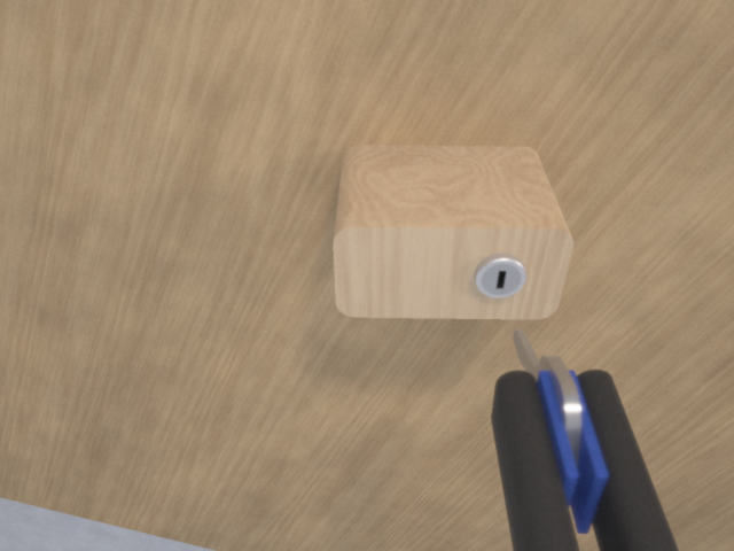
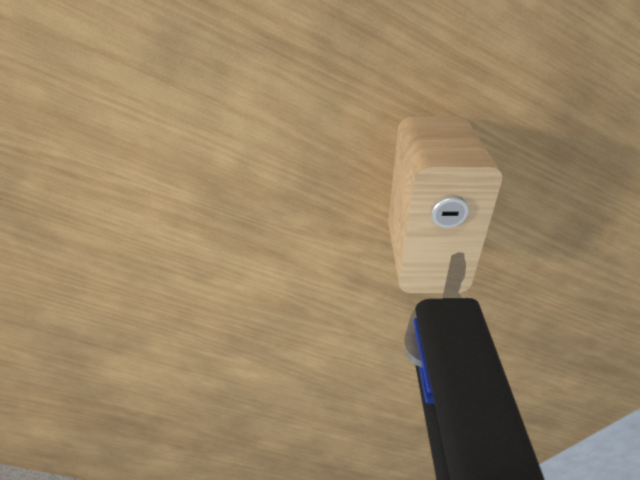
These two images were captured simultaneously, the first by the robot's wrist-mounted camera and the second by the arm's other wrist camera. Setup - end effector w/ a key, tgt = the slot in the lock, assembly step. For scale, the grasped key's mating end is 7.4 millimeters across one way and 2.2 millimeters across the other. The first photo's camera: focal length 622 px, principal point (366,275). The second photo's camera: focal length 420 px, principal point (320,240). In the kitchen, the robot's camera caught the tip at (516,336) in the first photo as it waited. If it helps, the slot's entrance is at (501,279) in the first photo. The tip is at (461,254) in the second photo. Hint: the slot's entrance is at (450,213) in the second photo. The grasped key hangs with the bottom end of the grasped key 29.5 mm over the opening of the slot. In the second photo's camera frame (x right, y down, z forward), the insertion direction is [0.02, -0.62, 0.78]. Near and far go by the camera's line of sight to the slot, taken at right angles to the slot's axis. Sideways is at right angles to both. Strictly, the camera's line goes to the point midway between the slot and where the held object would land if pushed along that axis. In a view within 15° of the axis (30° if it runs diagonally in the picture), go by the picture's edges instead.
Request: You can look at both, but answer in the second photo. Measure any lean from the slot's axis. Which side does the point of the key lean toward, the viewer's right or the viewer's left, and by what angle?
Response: The viewer's right, 18°
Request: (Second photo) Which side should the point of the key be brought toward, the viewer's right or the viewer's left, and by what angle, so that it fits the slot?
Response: The viewer's left, 18°
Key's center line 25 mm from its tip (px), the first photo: (535,376)
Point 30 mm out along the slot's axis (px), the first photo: (516,342)
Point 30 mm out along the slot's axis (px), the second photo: (466,255)
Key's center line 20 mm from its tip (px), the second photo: (455,286)
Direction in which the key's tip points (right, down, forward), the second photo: [0.36, -0.60, 0.72]
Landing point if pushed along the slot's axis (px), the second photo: (446,213)
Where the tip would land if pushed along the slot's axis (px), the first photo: (502,275)
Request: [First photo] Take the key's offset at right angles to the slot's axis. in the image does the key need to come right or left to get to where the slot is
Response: left
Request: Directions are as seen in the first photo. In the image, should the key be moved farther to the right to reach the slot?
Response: No
